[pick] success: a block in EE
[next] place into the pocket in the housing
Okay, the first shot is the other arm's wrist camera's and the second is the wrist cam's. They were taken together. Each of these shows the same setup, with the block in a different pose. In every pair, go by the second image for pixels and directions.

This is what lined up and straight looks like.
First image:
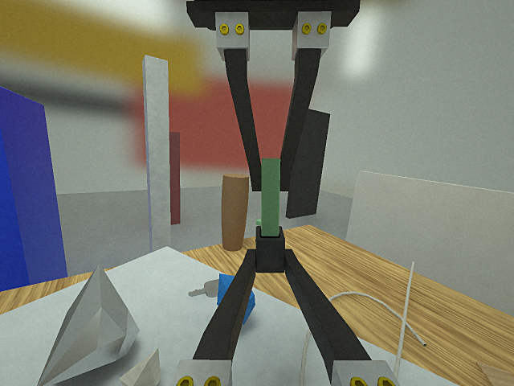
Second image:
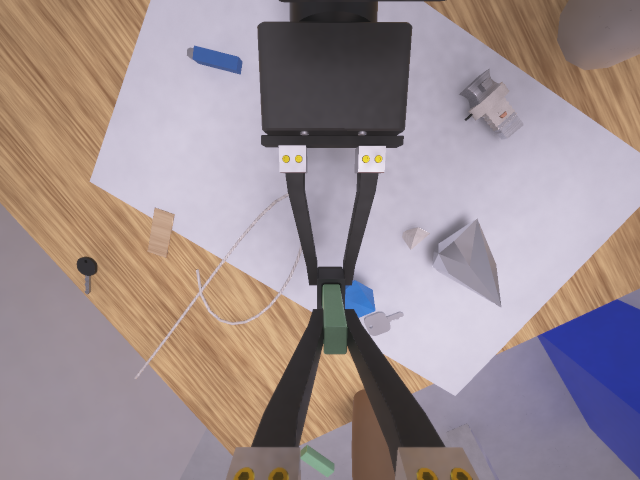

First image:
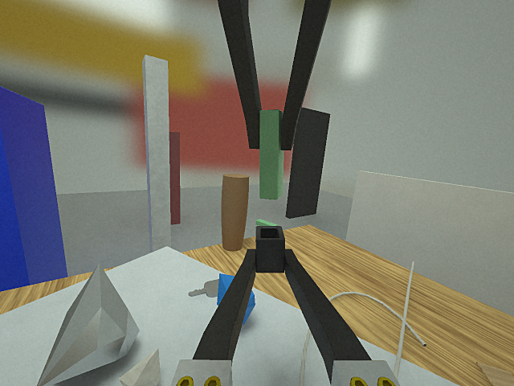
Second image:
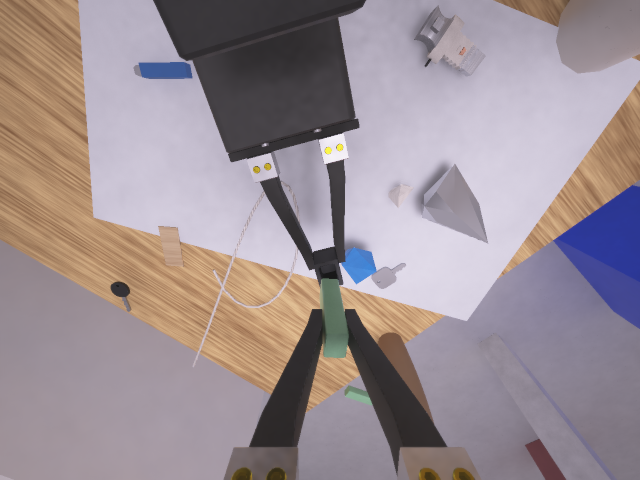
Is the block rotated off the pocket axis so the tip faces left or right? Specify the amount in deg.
0.0°
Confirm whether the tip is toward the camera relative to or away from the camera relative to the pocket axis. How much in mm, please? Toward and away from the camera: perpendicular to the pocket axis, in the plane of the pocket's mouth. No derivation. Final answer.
6.3 mm toward
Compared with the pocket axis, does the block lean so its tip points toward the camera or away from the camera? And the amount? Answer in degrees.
0.0°
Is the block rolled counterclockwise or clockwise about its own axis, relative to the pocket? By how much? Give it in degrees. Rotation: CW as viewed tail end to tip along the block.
19.0° clockwise
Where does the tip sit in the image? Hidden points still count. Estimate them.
(328, 288)

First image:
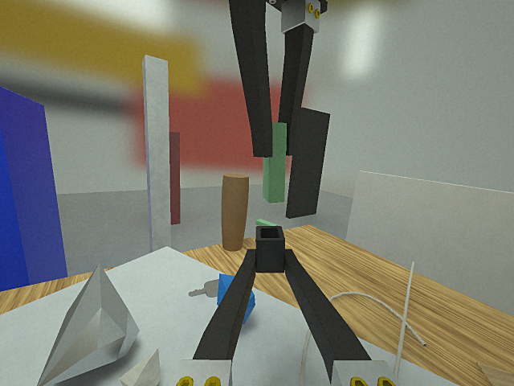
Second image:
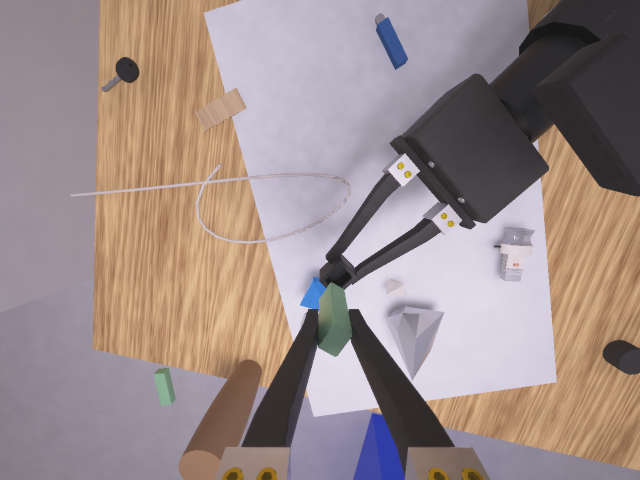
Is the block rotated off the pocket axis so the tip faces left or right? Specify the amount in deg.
0.4° right
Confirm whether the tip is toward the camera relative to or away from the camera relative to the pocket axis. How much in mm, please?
1.4 mm away
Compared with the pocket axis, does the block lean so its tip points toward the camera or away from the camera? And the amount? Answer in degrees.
0.1° toward
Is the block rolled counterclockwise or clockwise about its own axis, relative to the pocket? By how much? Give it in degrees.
14.2° counterclockwise
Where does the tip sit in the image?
(331, 295)

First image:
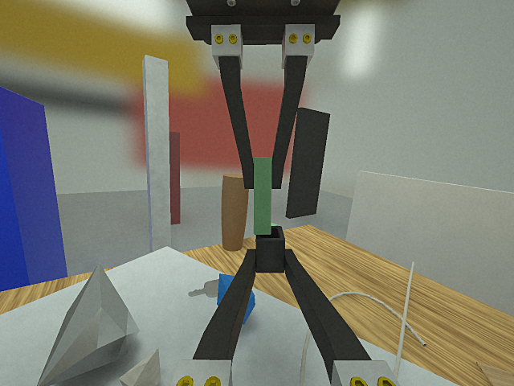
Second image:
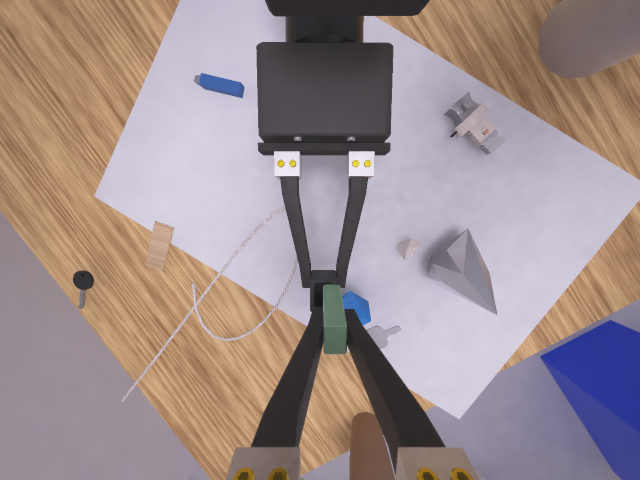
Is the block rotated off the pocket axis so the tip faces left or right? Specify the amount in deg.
1.0° right
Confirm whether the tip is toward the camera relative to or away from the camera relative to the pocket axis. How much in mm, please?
0.0 mm
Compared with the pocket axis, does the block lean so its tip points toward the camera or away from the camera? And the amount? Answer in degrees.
6.0° toward
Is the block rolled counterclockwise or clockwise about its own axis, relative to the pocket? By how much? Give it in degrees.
0.0°
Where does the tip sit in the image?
(331, 295)

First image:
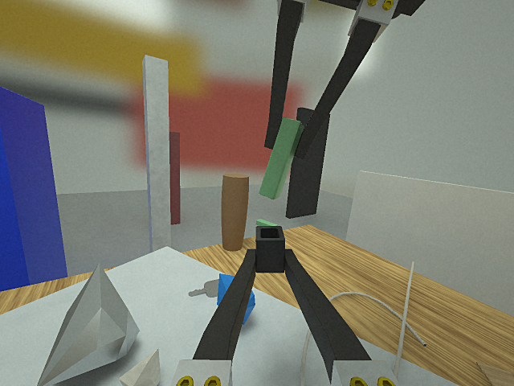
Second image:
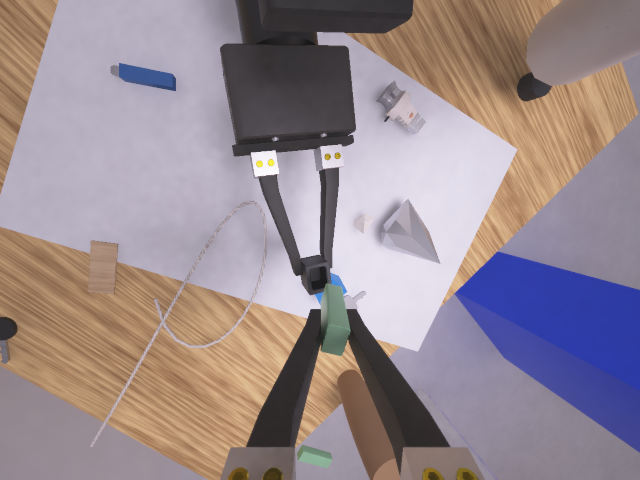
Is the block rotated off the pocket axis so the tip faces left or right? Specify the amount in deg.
17.3° right
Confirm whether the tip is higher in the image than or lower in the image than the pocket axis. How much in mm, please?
3.6 mm lower
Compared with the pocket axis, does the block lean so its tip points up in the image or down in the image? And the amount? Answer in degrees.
3.4° up
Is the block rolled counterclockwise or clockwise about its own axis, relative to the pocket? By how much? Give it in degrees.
22.0° clockwise
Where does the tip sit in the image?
(331, 295)
